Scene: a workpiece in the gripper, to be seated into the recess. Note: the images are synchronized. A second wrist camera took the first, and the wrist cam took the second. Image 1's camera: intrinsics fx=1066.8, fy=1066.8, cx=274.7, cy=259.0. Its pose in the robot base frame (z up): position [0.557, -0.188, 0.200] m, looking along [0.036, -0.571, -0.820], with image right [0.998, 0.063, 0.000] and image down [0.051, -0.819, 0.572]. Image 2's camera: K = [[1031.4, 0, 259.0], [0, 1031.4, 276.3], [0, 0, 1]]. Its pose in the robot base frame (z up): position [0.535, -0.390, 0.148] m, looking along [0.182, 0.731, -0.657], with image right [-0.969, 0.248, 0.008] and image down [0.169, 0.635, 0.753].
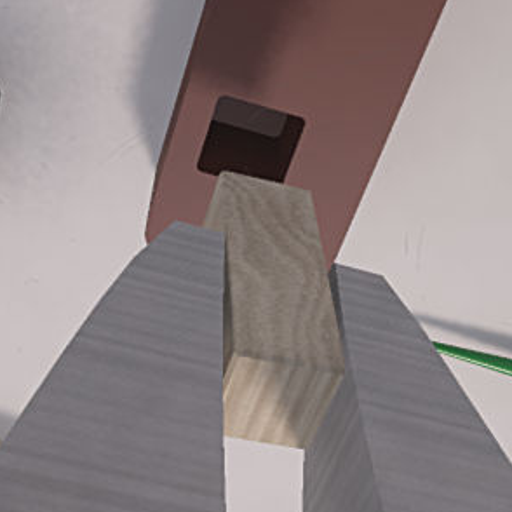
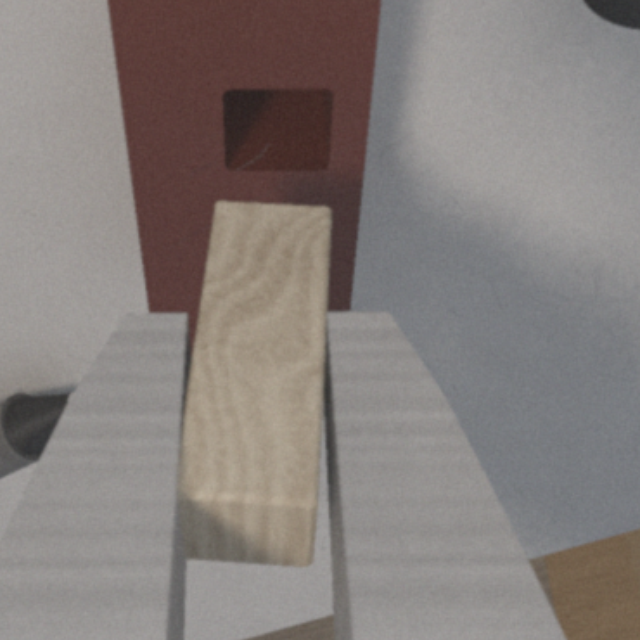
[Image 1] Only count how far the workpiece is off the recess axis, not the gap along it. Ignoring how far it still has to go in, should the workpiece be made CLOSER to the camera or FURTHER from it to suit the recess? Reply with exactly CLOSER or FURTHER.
CLOSER

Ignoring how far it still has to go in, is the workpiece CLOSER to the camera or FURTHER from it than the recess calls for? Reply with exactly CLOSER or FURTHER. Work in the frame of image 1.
FURTHER

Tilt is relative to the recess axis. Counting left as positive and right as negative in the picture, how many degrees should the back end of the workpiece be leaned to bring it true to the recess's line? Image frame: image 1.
5°

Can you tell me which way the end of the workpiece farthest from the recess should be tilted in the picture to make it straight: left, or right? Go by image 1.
Left

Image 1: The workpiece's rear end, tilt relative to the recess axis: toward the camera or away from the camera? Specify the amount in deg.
away, 1°

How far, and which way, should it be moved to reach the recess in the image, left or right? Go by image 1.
0.9 mm left

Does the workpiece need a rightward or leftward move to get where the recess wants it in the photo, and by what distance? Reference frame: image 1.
Leftward, 0.9 mm
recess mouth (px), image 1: (250, 145)
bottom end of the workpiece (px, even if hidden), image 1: (252, 217)
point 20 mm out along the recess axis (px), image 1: (248, 201)
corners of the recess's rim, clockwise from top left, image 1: (219, 93), (307, 118), (279, 193), (194, 170)
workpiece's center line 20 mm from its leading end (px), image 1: (261, 289)
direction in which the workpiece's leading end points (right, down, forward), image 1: [-0.08, -0.59, 0.80]
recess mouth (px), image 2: (277, 131)
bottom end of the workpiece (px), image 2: (273, 240)
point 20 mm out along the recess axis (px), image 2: (280, 223)
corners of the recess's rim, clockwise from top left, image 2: (222, 89), (333, 88), (328, 170), (225, 171)
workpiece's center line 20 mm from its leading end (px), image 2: (262, 353)
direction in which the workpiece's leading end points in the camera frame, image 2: [0.08, -0.75, 0.65]
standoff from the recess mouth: 23.9 mm
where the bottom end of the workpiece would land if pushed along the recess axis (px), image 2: (270, 129)
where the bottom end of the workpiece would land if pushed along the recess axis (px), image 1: (255, 148)

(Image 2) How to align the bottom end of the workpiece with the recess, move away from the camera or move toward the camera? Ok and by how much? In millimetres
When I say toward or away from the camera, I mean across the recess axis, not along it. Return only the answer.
away, 0.5 mm
